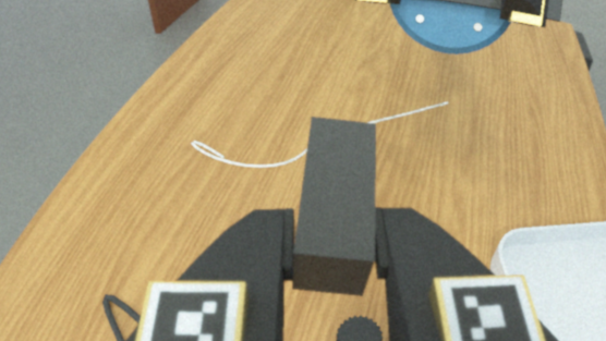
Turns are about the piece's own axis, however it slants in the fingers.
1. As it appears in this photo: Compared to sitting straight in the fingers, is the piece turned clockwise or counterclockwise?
Clockwise
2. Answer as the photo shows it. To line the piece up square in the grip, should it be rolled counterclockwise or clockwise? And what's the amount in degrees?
Counterclockwise, 4 degrees
